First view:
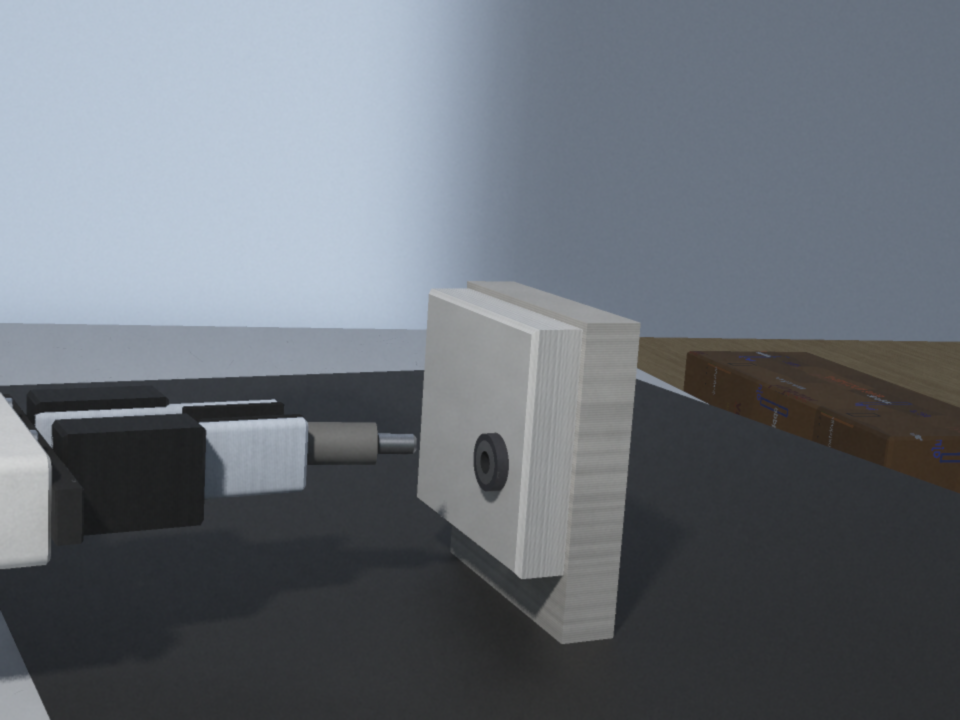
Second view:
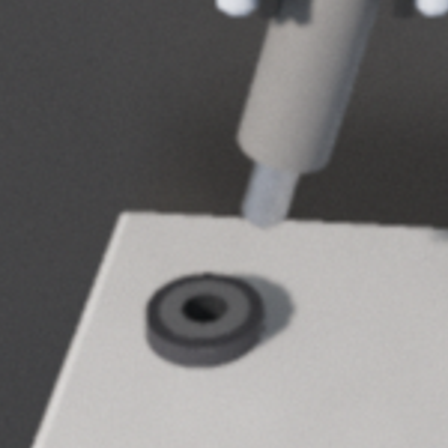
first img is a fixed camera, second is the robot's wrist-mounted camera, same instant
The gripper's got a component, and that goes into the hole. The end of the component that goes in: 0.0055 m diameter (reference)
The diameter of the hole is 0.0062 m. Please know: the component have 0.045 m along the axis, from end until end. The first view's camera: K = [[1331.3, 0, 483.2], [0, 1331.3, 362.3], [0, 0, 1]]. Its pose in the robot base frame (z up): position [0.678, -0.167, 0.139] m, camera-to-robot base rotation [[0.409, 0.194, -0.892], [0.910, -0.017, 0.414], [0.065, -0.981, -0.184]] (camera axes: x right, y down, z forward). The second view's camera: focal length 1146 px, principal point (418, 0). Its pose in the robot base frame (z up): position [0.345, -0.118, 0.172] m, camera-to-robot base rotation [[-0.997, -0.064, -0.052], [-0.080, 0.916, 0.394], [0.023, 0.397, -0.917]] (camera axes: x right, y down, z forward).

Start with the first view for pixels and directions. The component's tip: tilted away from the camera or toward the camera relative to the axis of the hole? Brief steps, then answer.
If it were straight, the component would be seen about 69° from end-on
It's seen about 81° from end-on
Its tail end leans 81 - 69 = 12° away from the camera, so its tip points toward the camera
So: toward
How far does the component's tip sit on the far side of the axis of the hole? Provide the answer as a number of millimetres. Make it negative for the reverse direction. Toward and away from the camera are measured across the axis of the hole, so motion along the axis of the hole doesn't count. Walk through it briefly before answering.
The first view: tip at (415, 444), hole at (485, 462)
The second view: tip at (261, 218), hole at (204, 308)
Let g be the gap along the axis, d the offset away from the first view's camera, and s the offset downward in the first view
s ≈ -5.8 mm
In the first view it looks 18.5 mm out along the axis: 0.91 g + 0.41 d = 18.5
In the second view it looks 6.9 mm across the axis (right is positive): 0.99 d - 0.13 s = 6.9
Solving: g = 17.5 mm, d = 6.2 mm
So: 6.2
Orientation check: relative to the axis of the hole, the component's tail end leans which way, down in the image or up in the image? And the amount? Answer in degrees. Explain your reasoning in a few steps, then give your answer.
Tip at (415, 444)
20 mm back along its center line: (341, 443)
If it were straight, that would be at (344, 447)
The difference has a component of 4.2 px up in the image
At about 3.78 px/mm, that's 4.2 / 3.78 = 1.1 mm
Its tail end leans asin(1.1 / 20) = 3° that way, so its tip points down in the image
So: 3° up
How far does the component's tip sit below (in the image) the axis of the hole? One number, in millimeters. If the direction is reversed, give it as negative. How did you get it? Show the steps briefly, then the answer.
Tip at (415, 444), hole at (485, 462)
Gap along the axis ≈ 17.5 mm
Pushed straight in, it lands at (474, 441)
Its miss has a component of 21.5 px up in the image
Scale that way ≈ 3.67 px/mm
Offset = 21.5 / 3.67 = 5.9 mm
So: -5.9
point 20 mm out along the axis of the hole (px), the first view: (416, 466)
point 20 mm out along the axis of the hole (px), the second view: (205, 181)
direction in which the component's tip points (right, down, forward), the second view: [-0.30, 0.88, 0.37]
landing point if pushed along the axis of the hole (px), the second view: (257, 330)
